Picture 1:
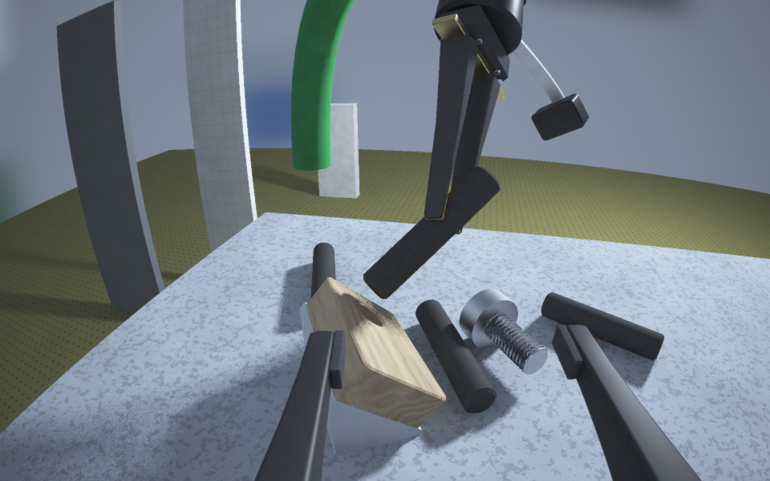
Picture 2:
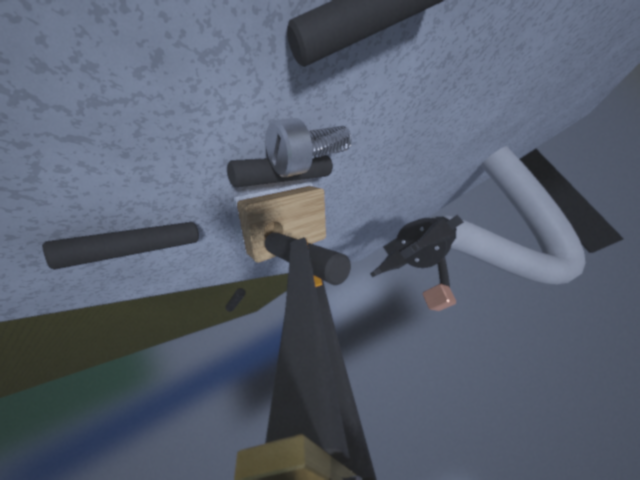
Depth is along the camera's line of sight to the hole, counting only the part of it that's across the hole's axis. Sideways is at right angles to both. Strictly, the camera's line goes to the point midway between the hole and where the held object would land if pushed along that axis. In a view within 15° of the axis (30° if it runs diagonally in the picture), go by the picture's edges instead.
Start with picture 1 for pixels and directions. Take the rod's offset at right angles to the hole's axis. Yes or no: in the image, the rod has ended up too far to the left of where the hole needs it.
Yes

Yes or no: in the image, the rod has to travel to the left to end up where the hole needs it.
No

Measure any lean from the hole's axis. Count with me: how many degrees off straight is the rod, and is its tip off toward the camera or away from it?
7 degrees, toward the camera.

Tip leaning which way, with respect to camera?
Toward the camera.

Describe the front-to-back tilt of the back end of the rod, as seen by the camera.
Leaning away from the camera

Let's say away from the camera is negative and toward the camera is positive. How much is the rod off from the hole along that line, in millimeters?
-3.4 mm

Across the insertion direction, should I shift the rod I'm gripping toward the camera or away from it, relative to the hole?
I should shift it toward the camera.

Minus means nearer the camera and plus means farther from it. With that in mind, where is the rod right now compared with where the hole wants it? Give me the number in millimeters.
+3.4 mm

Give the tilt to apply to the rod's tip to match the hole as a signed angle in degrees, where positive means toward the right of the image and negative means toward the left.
+7°

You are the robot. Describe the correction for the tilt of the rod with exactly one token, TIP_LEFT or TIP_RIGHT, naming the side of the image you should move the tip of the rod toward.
TIP_RIGHT
